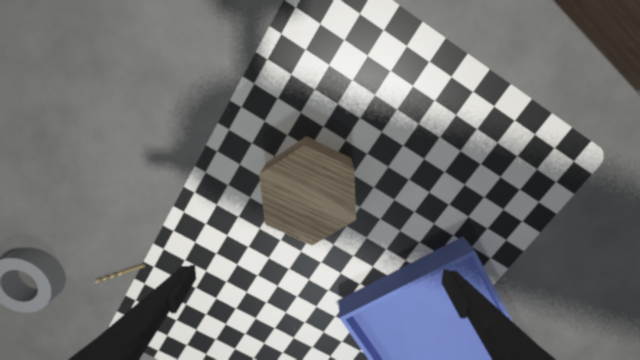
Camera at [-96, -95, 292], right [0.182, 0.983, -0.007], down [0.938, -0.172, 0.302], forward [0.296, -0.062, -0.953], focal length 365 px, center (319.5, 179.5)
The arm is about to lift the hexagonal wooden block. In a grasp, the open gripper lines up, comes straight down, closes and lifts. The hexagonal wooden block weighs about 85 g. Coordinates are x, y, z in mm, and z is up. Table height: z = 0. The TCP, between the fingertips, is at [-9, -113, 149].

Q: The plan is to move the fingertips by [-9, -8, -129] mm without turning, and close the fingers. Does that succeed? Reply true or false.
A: true

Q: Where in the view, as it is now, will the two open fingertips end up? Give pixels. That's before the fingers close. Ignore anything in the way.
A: [237, 173] and [378, 175]

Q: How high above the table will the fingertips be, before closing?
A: 20 mm

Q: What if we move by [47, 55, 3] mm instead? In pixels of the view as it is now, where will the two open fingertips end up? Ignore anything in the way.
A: [335, 342] and [570, 347]

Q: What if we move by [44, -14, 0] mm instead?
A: [194, 354] and [420, 358]
